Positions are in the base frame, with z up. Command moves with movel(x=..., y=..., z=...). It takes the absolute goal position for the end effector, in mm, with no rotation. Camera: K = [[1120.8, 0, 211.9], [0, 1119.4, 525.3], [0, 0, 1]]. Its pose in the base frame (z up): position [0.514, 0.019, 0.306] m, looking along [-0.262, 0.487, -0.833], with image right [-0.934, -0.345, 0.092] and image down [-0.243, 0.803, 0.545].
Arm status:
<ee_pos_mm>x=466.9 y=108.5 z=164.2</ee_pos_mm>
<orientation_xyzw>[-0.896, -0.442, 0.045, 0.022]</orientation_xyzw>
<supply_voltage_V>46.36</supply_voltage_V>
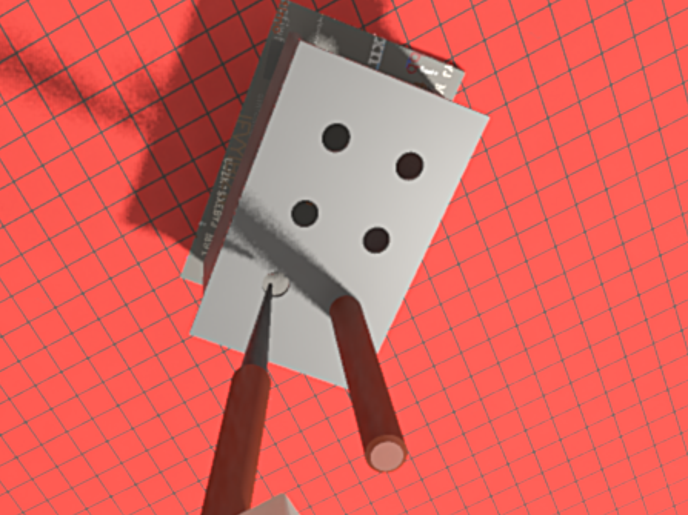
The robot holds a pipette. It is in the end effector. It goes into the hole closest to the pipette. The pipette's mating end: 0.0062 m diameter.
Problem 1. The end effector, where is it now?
x=466.9 y=108.5 z=164.2
